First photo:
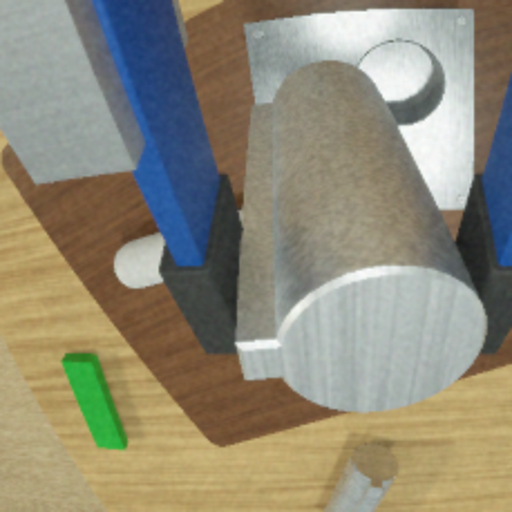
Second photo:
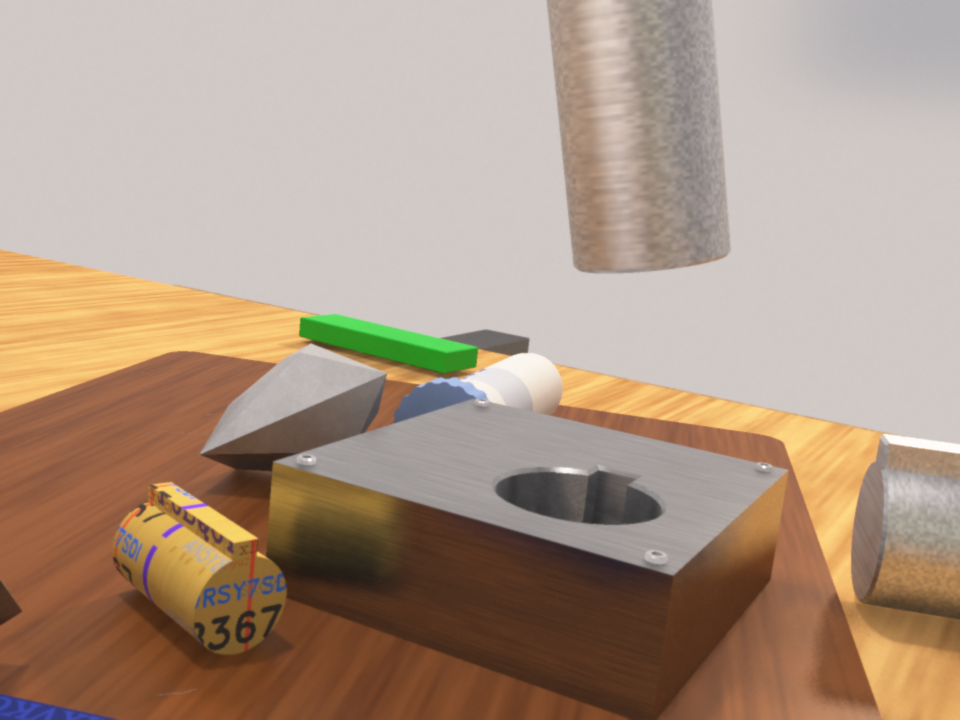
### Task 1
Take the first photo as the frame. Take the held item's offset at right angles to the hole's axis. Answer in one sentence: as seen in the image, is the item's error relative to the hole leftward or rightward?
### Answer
Its error is leftward.

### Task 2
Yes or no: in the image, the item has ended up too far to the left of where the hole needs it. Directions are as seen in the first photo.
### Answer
Yes

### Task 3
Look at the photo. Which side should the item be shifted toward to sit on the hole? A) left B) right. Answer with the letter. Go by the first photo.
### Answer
B

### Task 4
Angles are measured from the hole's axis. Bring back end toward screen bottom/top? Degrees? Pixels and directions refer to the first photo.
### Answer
Toward screen top, 10.5°

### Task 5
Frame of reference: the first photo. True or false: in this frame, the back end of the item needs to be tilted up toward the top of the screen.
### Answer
True

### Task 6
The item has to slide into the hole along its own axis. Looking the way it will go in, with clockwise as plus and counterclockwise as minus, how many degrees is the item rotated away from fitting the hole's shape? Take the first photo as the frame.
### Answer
+4.5°

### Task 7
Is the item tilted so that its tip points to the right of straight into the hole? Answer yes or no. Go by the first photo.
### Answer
no

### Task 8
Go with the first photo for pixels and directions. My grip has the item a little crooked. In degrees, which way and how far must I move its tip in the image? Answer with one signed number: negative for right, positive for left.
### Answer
-7.2°

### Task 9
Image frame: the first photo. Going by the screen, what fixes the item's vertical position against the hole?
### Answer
Bring it higher

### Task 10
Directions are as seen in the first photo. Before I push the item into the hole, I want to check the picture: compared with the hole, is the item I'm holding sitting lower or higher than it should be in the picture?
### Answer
lower

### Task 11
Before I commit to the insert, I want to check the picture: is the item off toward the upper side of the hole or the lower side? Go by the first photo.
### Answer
It's off toward the lower side in the picture.
